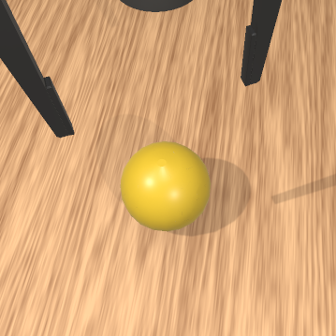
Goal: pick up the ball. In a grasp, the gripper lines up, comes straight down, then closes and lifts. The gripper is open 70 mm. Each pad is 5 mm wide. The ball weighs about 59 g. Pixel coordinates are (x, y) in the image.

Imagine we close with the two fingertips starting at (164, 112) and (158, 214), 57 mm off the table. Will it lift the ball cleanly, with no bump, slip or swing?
No
